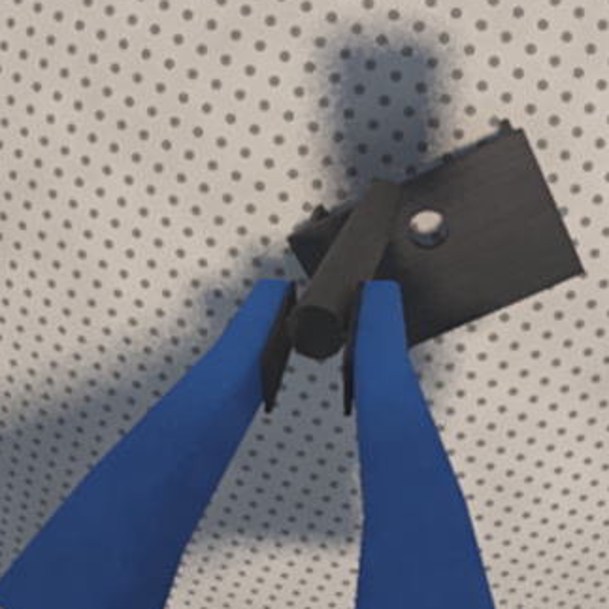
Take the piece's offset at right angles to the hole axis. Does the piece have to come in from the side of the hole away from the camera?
No
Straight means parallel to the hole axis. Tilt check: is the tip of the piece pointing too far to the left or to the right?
right
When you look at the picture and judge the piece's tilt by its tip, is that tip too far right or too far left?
The tip is too far right.
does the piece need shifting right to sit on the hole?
yes
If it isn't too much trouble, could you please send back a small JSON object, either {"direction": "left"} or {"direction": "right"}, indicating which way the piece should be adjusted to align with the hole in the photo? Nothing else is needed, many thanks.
{"direction": "right"}
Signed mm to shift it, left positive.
-12.6 mm
